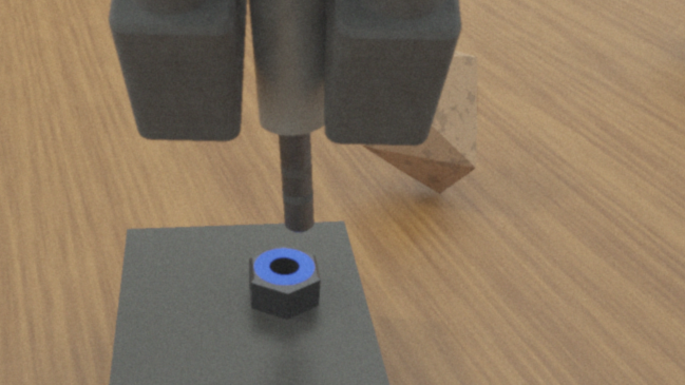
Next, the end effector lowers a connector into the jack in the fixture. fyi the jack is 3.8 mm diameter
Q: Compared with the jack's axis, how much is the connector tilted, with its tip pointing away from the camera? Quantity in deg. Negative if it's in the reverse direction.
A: 1
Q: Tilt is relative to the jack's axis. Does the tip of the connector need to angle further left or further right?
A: Further left
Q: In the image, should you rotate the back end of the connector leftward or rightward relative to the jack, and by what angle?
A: Rightward, 5°
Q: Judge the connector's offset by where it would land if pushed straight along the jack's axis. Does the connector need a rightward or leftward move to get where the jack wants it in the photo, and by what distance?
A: Leftward, 1.7 mm
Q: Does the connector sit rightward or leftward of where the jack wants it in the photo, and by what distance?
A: Rightward, 1.7 mm
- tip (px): (299, 226)
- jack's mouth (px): (284, 266)
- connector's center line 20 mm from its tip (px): (290, 65)
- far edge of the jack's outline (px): (284, 257)
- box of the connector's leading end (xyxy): [289, 220, 310, 232]
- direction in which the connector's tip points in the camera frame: [0.06, 0.78, 0.62]
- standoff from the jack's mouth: 5.9 mm
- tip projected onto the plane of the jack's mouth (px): (298, 266)
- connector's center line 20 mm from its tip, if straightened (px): (306, 63)
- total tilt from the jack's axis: 5°
